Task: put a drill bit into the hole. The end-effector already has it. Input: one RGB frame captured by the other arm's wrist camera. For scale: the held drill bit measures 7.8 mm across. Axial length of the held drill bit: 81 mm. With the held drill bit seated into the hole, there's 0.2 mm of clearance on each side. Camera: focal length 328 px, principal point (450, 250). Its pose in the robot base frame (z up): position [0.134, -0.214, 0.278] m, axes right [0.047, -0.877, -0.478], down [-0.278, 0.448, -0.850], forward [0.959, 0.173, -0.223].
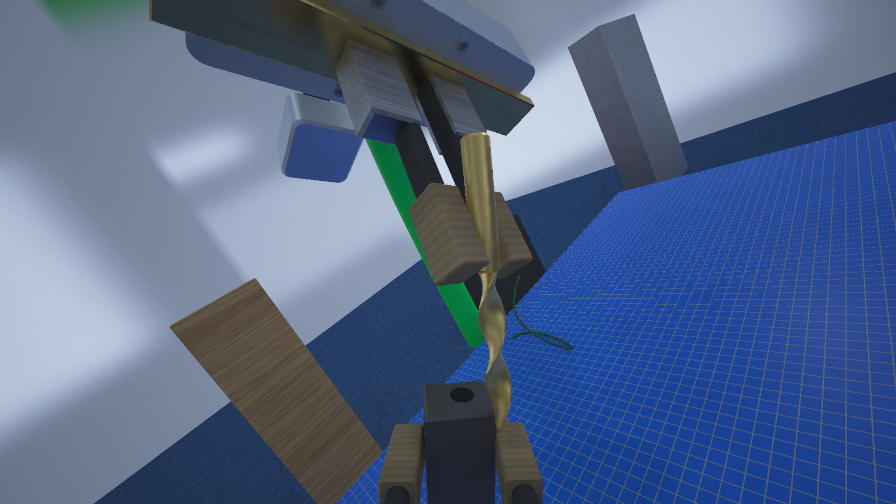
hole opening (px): (462, 394)
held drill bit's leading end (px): (501, 419)
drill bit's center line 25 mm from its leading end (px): (493, 338)
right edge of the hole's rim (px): (474, 395)
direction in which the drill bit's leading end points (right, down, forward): [0.11, 0.99, 0.12]
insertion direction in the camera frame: [0.01, 0.98, 0.19]
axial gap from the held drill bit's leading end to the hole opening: 1.6 mm
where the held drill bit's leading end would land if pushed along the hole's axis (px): (501, 424)

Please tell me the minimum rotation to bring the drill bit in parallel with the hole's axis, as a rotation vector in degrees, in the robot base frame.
[5, -3, -2]

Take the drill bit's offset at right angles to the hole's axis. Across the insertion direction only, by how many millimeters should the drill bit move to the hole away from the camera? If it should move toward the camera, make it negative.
+13.1 mm

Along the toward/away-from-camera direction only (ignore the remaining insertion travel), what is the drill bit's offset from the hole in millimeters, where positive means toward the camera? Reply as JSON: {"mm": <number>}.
{"mm": 13.1}

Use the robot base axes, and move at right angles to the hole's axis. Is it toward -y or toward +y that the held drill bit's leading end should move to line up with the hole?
+y

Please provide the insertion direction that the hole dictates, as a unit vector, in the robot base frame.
[-0.09, 0.46, -0.88]

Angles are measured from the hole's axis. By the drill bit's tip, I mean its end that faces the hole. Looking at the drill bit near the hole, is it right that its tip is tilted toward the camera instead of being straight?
Yes

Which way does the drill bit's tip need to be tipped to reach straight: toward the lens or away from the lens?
Away from the lens, by 4°.
